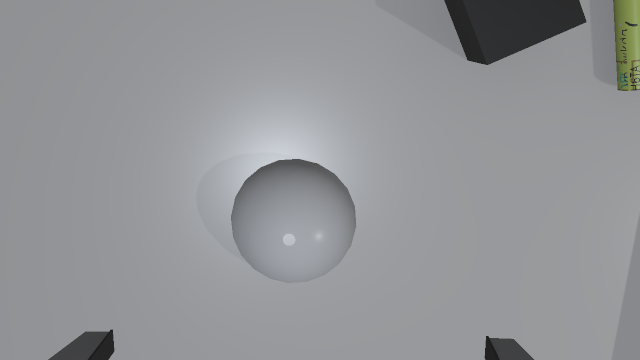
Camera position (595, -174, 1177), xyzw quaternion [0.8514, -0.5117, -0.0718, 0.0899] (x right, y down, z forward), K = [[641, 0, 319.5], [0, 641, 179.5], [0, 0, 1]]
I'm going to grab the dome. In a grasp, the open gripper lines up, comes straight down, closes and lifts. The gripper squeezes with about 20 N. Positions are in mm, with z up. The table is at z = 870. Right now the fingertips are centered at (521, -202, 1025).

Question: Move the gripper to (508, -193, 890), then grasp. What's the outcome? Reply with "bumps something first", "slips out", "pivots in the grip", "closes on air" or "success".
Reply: slips out

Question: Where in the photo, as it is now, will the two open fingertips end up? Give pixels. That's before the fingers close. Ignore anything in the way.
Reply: (184, 217) and (389, 219)

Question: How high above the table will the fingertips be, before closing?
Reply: 20 mm
